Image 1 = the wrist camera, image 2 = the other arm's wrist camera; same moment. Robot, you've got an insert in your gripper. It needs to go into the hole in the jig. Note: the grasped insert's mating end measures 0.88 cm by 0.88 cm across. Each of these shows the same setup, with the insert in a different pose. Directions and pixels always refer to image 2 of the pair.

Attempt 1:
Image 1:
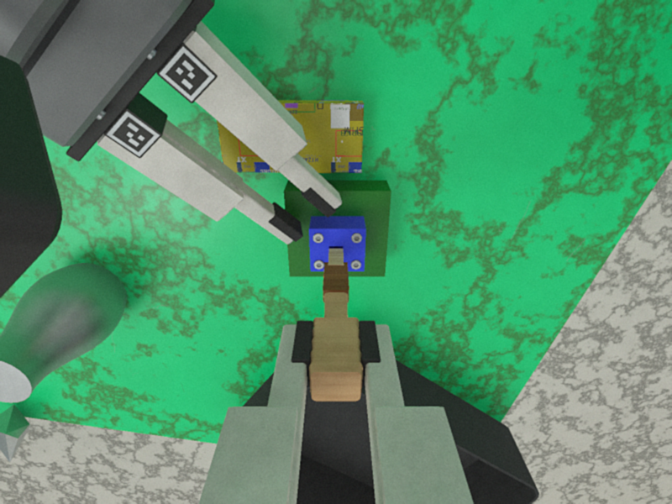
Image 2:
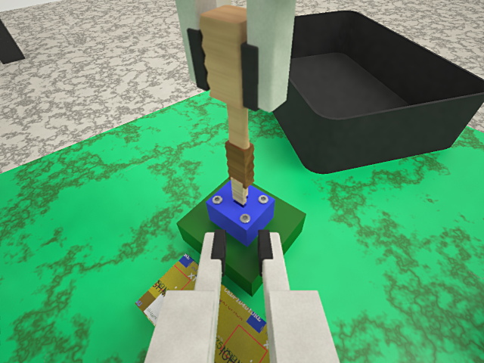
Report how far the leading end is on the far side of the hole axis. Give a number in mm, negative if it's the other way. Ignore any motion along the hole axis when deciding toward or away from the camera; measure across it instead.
0

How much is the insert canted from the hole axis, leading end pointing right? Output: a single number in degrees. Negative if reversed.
0

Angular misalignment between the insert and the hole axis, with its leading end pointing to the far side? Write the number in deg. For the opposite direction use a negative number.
0

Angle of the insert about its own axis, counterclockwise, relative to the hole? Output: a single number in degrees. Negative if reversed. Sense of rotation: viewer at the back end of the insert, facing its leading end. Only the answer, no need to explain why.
0
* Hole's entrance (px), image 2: (242, 200)
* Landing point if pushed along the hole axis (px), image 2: (242, 200)

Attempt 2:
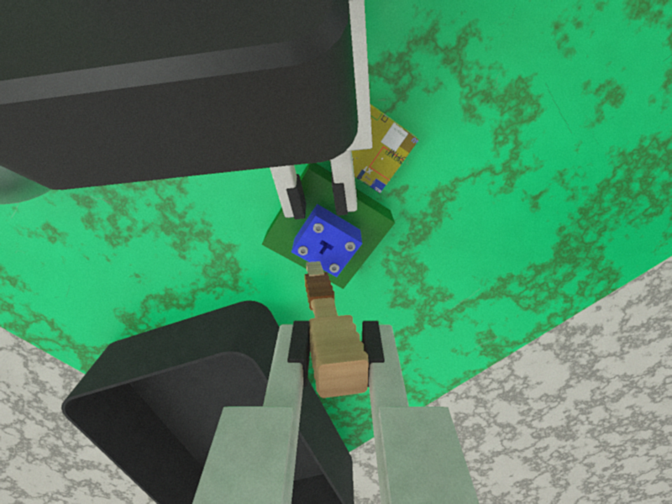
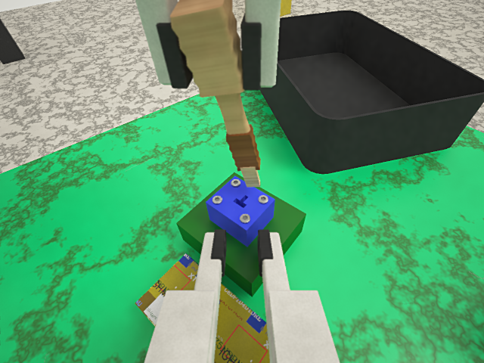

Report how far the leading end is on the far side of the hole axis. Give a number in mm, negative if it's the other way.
+8

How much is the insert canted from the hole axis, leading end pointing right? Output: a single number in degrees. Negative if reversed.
+10

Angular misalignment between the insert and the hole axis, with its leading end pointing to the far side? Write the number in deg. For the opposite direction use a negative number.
+6

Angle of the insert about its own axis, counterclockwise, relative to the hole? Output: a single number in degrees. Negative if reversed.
+33
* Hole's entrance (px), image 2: (242, 200)
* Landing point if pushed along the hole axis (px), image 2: (254, 190)
